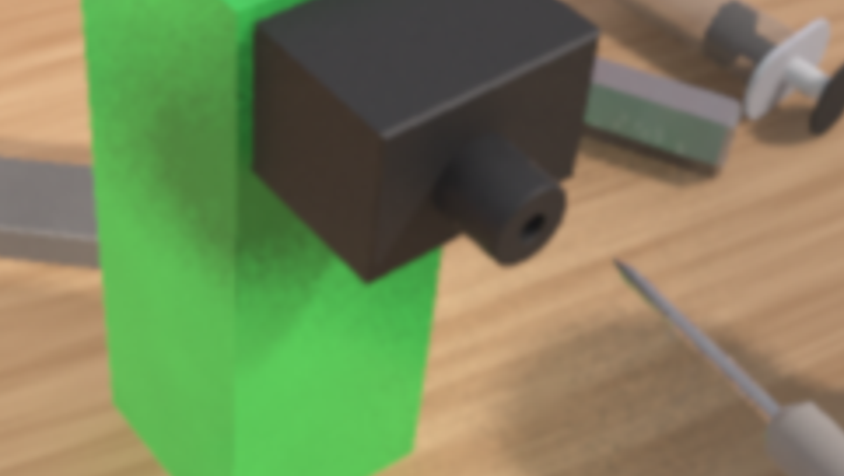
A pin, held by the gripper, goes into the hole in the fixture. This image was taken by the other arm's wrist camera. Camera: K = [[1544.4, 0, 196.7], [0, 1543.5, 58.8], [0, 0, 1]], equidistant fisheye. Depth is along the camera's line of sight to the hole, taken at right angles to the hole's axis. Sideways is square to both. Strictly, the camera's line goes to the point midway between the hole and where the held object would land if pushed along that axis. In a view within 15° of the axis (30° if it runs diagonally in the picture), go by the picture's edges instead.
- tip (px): x=613, y=258
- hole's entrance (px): x=532, y=228
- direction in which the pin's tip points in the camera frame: [-0.45, -0.51, 0.73]
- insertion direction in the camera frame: [-0.54, -0.52, 0.66]
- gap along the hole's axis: 6.4 mm
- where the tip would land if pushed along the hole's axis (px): x=579, y=230
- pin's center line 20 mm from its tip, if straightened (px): x=722, y=353
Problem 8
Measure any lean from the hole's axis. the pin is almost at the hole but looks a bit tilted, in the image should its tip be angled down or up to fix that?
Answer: its tip should be angled down.
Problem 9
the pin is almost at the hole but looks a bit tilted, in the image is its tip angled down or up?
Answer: its tip is angled up.
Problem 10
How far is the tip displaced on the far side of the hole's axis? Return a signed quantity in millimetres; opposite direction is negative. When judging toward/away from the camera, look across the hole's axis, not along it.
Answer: 10.5
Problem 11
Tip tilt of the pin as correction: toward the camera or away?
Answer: As correction, the tip should be tilted 6° toward the camera.
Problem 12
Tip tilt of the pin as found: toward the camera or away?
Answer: As found, the tip is tilted 6° away from the camera.
